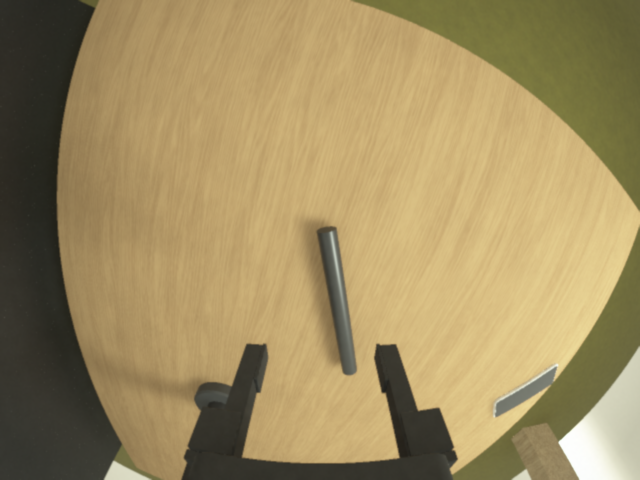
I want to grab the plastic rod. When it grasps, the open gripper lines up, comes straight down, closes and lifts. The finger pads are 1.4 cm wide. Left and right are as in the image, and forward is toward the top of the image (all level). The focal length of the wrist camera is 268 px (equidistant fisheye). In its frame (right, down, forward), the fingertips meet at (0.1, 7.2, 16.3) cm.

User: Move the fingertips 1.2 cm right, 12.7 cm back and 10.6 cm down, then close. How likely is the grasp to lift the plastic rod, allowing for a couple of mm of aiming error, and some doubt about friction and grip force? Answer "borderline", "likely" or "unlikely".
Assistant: borderline

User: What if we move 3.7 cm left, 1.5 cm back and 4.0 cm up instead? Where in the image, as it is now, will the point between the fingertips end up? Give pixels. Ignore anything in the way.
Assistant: (256, 411)

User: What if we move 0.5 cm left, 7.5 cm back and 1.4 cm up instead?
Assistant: (315, 428)

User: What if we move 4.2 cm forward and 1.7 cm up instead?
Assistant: (321, 314)

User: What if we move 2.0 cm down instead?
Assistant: (321, 332)

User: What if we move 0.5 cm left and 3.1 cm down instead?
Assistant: (314, 323)

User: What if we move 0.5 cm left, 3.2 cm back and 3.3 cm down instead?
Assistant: (315, 353)

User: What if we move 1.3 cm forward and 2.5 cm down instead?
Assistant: (321, 314)
